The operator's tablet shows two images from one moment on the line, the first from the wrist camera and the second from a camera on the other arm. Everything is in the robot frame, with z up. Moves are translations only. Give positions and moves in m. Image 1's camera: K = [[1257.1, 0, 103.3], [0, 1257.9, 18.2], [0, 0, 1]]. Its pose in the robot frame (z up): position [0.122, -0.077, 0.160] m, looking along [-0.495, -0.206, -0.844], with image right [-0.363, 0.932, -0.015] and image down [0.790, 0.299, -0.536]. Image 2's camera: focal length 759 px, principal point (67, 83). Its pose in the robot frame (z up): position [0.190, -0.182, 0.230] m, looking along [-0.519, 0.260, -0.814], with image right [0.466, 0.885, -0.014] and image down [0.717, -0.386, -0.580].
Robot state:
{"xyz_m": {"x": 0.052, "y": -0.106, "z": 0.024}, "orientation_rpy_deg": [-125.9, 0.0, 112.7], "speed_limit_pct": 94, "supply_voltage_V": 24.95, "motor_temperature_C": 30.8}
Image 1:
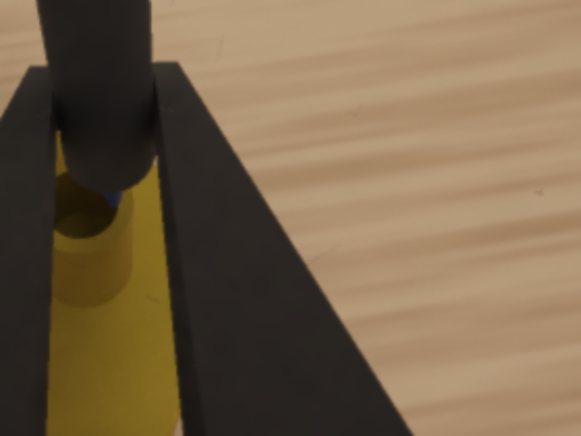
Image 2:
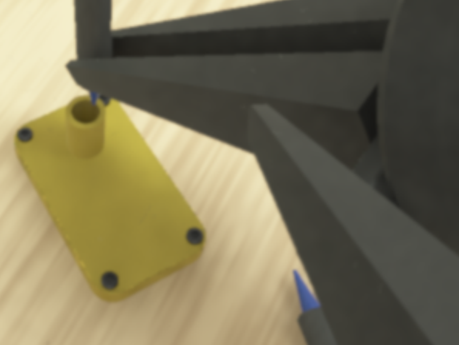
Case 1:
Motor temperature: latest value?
30.8 C

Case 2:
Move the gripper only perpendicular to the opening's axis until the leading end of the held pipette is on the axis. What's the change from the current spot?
{"x": 0.002, "y": -0.004, "z": 0.000}
